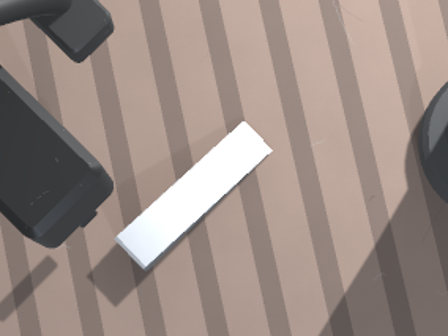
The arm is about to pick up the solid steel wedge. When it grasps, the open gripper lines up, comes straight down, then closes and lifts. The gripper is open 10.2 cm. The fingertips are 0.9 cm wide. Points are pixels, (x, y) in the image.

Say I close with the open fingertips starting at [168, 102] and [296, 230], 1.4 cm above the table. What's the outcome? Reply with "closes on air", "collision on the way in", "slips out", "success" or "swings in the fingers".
closes on air
